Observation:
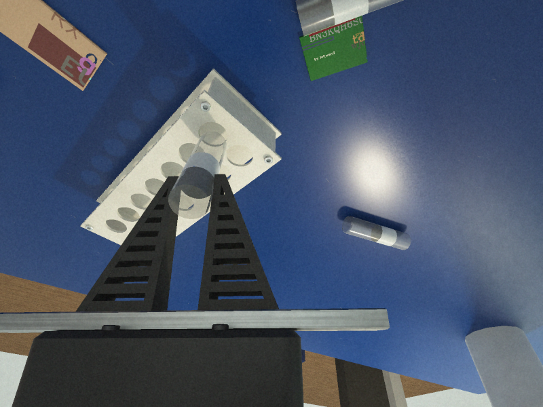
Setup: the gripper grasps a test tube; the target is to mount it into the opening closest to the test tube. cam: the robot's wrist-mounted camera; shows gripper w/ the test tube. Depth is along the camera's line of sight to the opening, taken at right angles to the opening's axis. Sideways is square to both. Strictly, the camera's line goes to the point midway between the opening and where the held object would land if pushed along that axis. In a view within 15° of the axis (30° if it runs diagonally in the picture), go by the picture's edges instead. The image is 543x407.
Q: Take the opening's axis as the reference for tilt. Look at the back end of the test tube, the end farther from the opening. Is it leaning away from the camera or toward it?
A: Toward it
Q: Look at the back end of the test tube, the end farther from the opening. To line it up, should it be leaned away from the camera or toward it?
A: Away
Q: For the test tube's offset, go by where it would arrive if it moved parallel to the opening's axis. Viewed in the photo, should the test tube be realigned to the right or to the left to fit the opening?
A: Left
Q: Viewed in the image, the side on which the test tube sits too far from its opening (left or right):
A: Right
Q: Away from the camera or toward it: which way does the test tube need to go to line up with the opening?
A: toward
